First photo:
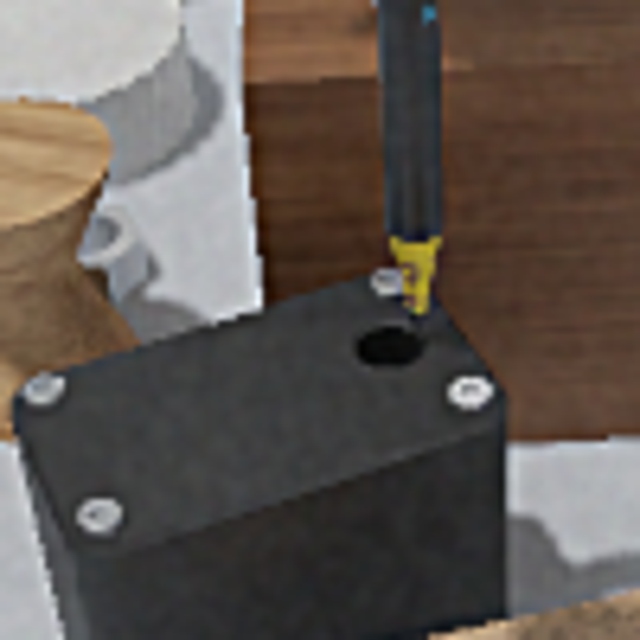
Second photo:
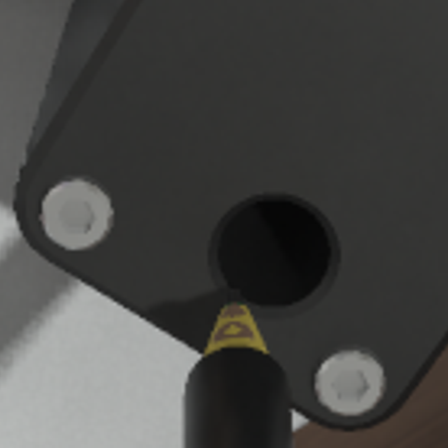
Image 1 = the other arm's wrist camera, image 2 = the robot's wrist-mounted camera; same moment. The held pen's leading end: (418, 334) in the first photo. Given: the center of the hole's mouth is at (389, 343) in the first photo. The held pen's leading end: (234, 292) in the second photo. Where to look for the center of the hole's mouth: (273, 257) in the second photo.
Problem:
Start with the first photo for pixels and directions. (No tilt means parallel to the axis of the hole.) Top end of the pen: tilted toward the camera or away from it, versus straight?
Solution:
Away

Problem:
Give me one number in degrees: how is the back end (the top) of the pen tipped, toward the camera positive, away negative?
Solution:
-4°
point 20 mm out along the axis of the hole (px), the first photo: (383, 232)
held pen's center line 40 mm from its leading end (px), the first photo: (410, 87)
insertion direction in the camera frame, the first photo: [0.04, 0.78, 0.62]
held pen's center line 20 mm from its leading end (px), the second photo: (237, 404)
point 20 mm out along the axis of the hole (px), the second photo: (271, 350)
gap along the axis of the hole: 1.2 mm
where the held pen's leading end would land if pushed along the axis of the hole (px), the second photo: (235, 287)
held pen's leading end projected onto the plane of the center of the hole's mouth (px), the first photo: (418, 340)
